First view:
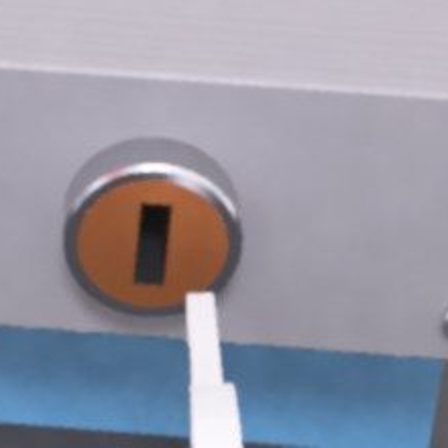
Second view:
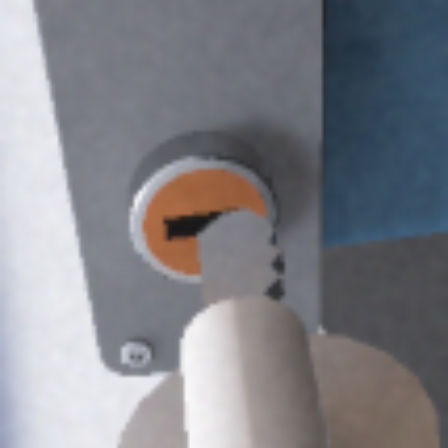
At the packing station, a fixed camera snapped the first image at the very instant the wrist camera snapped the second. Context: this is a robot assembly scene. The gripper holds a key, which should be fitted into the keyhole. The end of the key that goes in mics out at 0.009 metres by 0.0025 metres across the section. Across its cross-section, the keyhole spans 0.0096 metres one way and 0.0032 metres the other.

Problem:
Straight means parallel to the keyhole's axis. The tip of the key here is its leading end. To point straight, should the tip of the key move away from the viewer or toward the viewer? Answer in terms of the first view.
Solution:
toward
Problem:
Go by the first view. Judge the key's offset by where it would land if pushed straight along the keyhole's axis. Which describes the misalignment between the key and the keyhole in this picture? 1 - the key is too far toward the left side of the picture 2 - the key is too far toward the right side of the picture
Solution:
2
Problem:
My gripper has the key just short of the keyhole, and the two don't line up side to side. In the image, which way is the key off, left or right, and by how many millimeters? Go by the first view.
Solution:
Right, 4 mm
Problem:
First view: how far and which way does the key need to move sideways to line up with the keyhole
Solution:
4 mm left
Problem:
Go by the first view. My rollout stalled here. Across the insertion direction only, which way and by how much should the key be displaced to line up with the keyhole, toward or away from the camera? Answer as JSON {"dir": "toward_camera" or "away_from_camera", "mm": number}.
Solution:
{"dir": "toward_camera", "mm": 4}
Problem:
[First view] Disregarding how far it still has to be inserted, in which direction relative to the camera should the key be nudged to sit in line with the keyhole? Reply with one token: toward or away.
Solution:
toward
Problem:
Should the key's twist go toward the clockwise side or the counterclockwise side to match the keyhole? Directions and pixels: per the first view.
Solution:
clockwise
